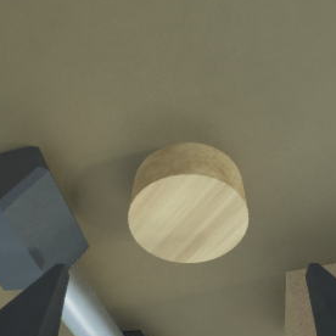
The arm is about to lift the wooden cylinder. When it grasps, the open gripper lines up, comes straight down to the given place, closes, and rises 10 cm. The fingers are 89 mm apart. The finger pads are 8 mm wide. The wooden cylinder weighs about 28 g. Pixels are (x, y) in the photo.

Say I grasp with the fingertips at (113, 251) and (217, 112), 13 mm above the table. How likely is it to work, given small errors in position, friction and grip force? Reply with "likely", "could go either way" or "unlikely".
could go either way
